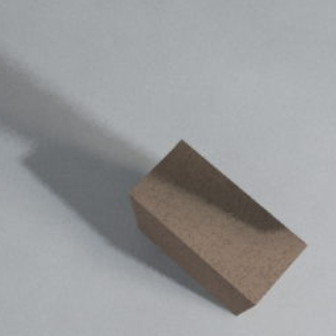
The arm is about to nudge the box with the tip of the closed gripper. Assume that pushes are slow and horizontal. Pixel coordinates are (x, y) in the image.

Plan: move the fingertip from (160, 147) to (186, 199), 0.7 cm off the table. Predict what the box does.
It slides along with almost no turn.
